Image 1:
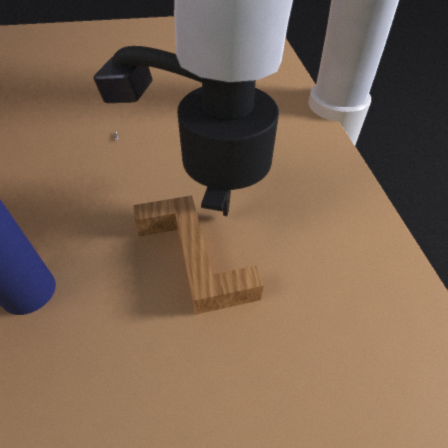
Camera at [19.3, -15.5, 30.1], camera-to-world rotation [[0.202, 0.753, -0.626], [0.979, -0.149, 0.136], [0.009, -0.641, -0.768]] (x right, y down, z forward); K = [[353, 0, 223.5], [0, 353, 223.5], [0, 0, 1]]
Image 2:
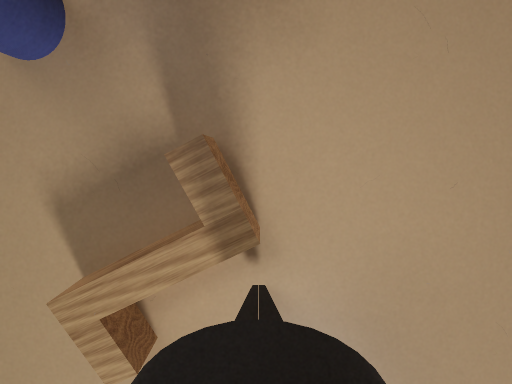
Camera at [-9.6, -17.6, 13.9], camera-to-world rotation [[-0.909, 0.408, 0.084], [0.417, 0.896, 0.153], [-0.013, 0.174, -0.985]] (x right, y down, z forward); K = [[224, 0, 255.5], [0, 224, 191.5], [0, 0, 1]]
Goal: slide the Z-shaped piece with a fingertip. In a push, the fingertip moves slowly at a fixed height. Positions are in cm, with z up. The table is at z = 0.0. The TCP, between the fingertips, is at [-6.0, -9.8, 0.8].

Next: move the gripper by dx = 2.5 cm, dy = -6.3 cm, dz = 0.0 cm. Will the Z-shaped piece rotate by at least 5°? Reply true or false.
true

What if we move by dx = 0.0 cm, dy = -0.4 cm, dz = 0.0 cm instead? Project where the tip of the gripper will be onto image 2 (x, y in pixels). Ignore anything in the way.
[256, 282]

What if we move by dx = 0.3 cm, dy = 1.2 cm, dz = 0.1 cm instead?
[261, 304]

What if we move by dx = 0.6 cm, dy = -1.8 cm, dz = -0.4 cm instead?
[239, 264]

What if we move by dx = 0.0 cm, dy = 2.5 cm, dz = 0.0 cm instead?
[274, 318]
